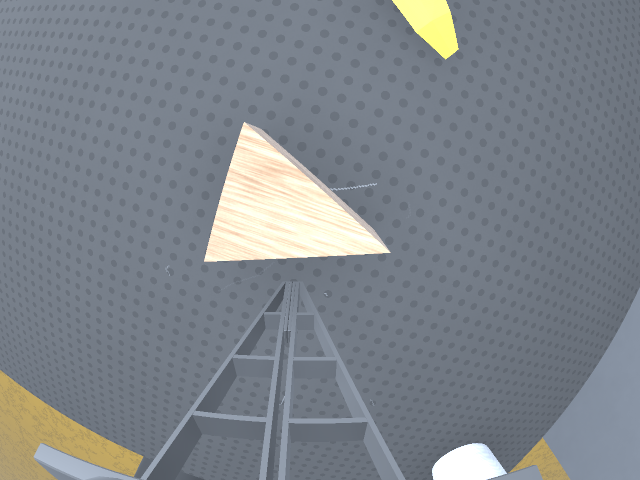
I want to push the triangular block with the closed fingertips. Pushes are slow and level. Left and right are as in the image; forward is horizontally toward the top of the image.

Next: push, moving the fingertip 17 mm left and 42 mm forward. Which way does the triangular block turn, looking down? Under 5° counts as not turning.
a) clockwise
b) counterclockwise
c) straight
a

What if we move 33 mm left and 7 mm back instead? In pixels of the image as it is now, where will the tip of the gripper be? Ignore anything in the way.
(223, 299)
